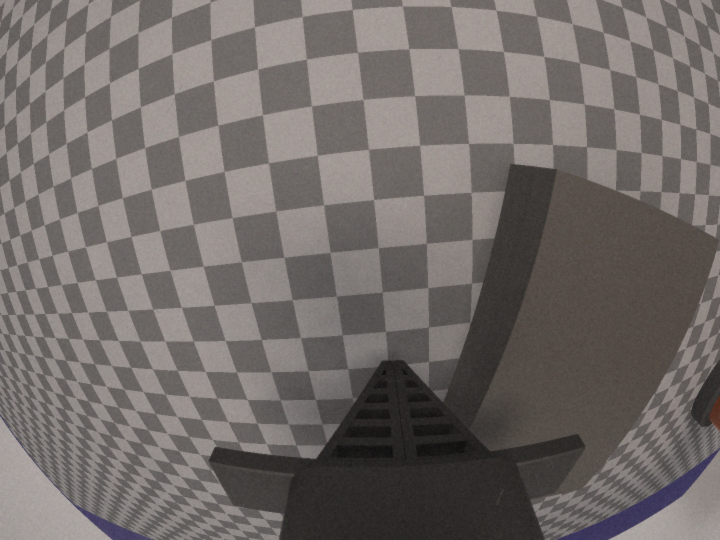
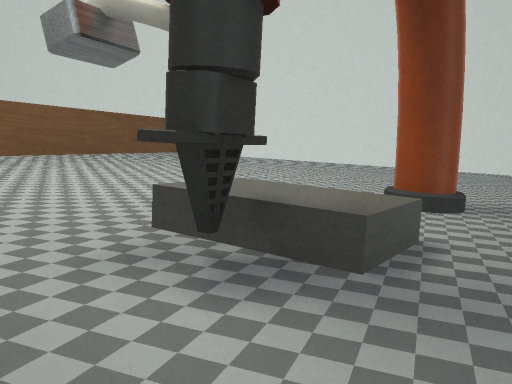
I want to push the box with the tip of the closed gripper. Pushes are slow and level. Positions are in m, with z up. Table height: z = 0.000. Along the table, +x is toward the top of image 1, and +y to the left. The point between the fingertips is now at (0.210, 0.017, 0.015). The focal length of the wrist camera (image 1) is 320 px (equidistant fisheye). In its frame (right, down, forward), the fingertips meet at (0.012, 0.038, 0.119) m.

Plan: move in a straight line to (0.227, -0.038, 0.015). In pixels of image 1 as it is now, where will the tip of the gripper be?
(532, 328)

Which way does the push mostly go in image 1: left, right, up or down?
right

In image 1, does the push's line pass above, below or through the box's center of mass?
Above it

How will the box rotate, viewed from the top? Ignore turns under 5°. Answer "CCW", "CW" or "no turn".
CW

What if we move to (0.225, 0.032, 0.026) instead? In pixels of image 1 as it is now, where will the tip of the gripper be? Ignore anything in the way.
(351, 354)
